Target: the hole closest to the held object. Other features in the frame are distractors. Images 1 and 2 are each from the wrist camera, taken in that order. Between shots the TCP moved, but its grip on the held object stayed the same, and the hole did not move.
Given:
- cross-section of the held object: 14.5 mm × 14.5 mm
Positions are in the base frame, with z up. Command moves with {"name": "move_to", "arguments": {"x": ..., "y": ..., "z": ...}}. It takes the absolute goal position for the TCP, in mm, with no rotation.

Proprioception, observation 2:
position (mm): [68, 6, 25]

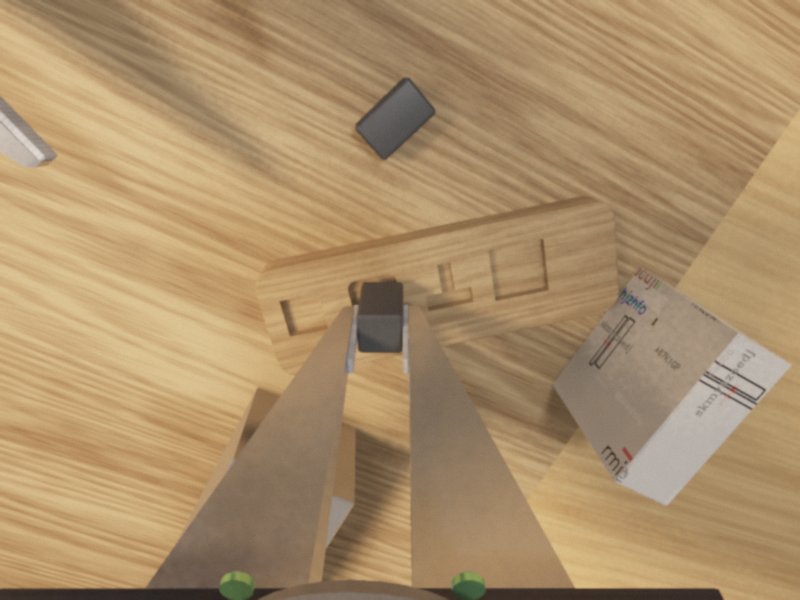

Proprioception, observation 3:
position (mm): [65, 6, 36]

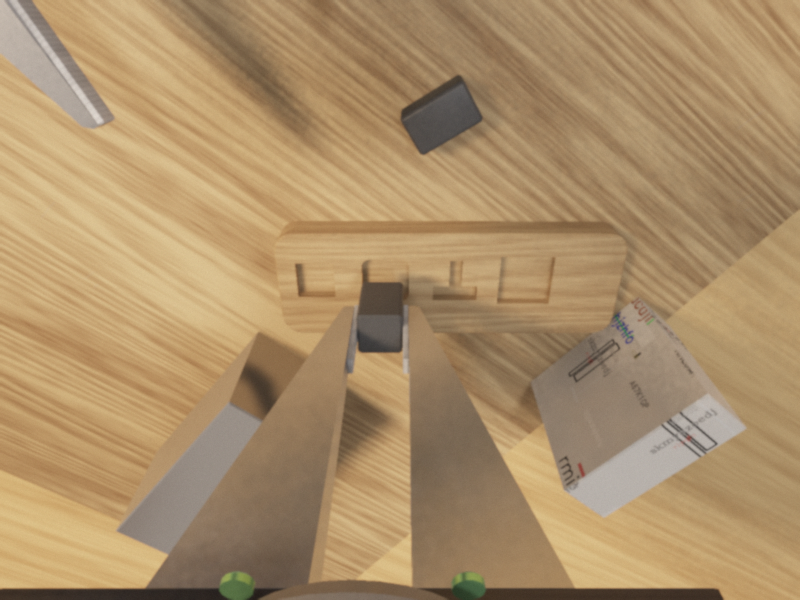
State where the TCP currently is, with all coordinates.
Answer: [65, 6, 36]

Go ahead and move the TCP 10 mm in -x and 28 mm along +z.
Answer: {"name": "move_to", "arguments": {"x": 55, "y": 6, "z": 64}}
